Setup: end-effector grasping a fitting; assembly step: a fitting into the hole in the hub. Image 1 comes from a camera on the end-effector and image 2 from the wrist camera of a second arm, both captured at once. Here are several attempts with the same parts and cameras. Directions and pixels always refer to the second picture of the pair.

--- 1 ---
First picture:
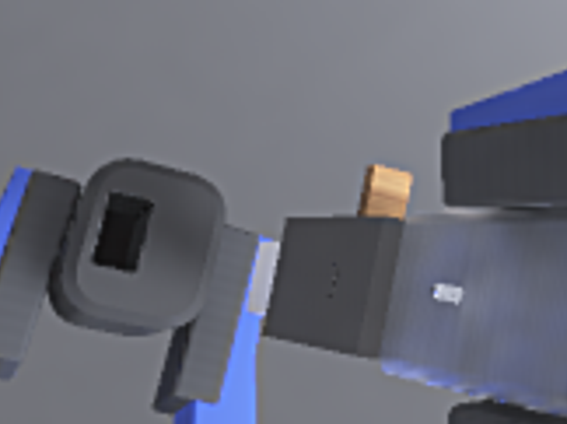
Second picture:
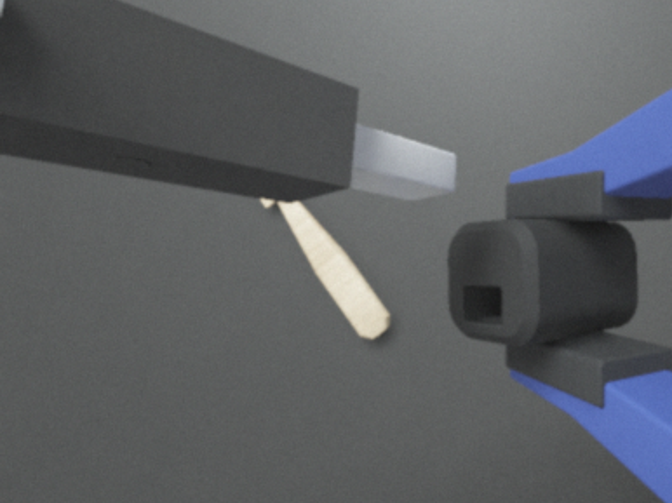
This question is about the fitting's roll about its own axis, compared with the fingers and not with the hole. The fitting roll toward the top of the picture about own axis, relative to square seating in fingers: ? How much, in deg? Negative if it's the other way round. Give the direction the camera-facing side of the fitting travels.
-14

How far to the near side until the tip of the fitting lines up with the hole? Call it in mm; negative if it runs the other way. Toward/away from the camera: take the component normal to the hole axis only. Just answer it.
-3.9

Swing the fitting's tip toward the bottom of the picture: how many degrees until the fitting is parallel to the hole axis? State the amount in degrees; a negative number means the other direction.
-7

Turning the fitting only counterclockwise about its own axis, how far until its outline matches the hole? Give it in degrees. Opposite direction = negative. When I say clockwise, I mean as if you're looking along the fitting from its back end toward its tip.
-3

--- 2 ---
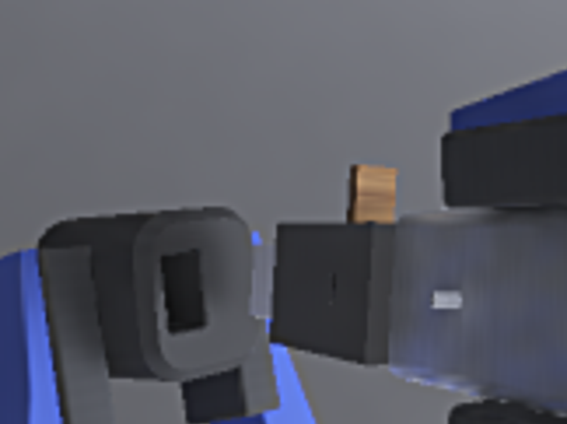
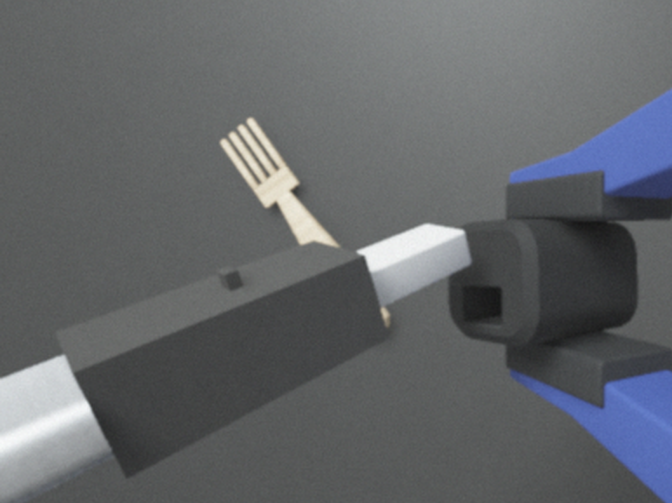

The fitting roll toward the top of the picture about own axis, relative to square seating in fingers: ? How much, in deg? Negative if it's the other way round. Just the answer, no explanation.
-5

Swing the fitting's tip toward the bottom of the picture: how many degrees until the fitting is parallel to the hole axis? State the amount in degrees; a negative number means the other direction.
+20

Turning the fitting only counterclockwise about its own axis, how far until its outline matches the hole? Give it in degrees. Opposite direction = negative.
+9

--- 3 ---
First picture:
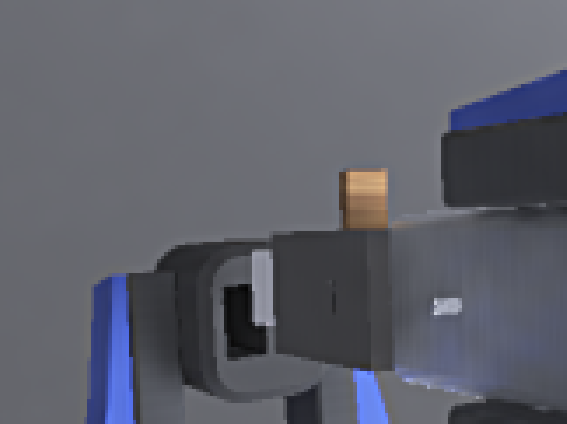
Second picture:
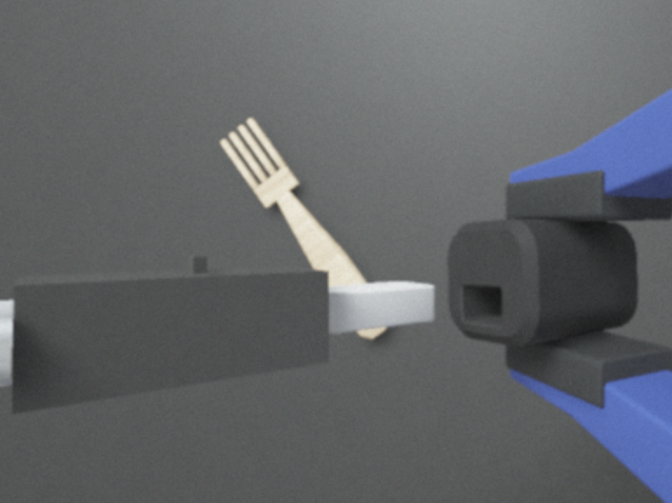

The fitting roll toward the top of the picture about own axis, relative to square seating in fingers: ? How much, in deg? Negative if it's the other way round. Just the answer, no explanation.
0

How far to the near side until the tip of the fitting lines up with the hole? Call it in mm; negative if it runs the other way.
+6.3

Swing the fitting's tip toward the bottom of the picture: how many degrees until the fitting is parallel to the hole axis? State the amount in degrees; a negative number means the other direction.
0

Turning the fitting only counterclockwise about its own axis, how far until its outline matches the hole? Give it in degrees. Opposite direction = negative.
+2

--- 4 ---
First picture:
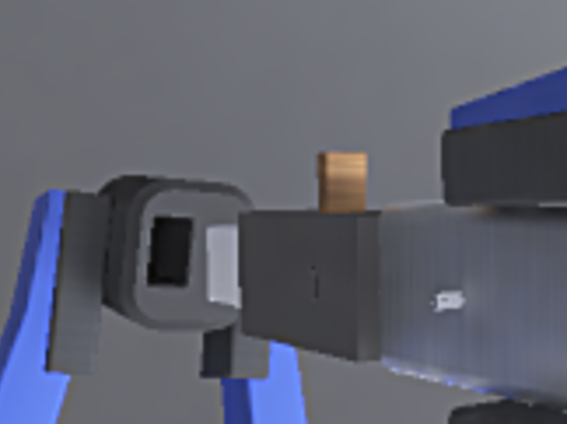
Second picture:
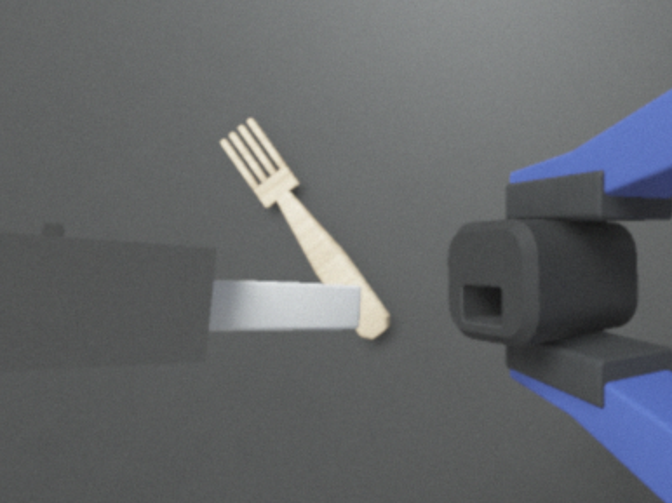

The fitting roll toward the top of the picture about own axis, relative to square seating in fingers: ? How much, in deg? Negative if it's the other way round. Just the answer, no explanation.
0

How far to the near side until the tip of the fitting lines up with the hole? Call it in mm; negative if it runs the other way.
+0.2

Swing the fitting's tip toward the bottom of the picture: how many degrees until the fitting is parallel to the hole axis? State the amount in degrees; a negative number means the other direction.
-6

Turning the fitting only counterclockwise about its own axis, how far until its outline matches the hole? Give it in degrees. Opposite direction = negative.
-6
